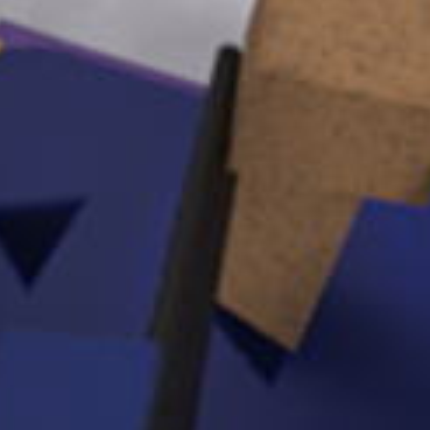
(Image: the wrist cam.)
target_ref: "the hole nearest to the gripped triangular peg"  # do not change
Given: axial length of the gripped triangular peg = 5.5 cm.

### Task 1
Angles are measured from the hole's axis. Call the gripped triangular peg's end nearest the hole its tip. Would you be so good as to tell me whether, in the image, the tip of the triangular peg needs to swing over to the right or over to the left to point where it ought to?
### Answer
It needs to swing 20° over to the right.
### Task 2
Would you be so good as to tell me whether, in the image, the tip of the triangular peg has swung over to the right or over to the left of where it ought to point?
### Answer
It has swung 20° over to the left.
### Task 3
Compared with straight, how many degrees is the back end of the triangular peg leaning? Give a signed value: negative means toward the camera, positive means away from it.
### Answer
+3°
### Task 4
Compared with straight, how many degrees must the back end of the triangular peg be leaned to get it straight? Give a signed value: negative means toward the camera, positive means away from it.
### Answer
-3°
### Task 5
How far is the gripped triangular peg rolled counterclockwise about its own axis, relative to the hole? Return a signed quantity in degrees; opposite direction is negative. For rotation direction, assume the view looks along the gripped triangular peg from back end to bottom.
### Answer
20
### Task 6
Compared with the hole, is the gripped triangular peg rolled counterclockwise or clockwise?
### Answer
Counterclockwise
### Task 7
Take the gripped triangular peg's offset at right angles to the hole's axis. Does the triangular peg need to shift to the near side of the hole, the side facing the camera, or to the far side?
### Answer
near
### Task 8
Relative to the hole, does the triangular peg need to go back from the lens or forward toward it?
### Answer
Forward toward the lens, 1 mm.
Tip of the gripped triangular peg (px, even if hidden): (261, 301)
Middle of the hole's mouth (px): (261, 320)
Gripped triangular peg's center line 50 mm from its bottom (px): (357, 47)
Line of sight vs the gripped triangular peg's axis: 37 degrees
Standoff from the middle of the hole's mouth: 4 mm
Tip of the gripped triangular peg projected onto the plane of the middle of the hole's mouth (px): (264, 313)
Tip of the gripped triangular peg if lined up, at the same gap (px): (258, 307)
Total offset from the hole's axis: 1 mm
